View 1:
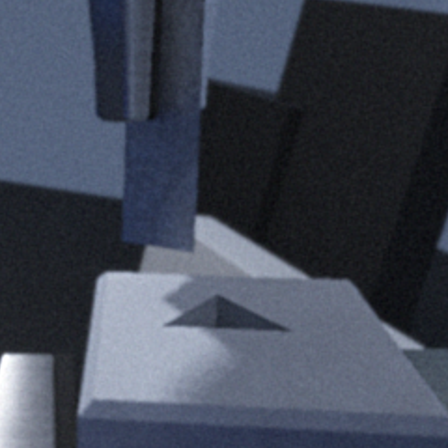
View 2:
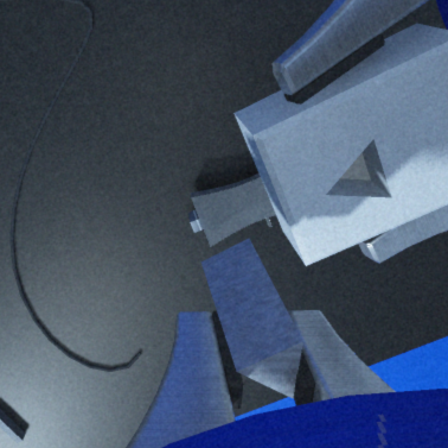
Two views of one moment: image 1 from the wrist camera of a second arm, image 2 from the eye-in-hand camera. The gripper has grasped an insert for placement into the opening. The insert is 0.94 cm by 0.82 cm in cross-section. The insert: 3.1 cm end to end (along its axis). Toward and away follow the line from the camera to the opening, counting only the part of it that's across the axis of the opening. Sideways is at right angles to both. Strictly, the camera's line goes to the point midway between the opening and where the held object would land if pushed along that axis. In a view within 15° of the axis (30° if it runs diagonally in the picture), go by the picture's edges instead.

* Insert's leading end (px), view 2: (231, 261)
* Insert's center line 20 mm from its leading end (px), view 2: (258, 325)
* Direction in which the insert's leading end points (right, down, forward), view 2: [-0.03, -0.45, 0.89]
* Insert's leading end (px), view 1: (167, 242)
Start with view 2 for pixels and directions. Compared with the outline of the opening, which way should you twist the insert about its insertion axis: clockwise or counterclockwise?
Twist it counterclockwise.
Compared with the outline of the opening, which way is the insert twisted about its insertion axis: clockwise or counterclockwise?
It's twisted clockwise.
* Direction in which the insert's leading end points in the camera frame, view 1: [0.00, 0.97, 0.24]
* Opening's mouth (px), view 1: (223, 316)
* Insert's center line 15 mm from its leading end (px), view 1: (171, 118)
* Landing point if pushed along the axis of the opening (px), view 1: (167, 243)
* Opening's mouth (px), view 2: (363, 177)
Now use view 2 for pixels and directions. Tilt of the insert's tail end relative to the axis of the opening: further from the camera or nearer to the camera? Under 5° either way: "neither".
neither
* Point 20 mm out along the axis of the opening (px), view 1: (234, 102)
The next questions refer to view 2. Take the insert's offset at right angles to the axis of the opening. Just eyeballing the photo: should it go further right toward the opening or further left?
It should go further right.
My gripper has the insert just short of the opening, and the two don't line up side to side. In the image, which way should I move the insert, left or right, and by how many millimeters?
Right, 26.2 mm
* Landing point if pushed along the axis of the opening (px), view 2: (231, 261)
